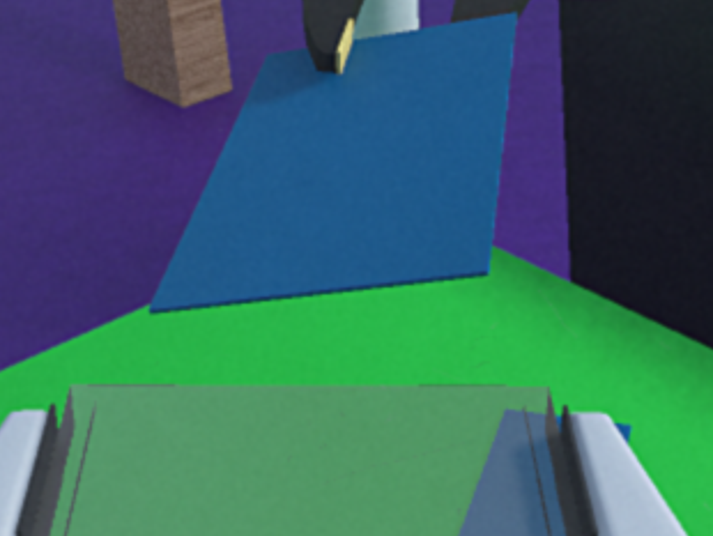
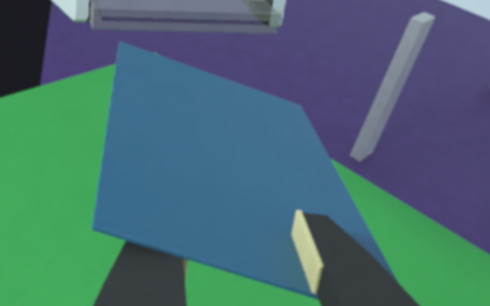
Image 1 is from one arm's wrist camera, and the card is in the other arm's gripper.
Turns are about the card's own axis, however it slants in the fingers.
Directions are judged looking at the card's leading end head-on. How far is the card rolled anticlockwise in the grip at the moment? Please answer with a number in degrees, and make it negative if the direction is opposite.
16
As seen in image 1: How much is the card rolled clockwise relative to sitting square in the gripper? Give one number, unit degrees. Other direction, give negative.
-16
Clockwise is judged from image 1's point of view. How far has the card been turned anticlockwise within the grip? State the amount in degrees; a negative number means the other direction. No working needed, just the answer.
16
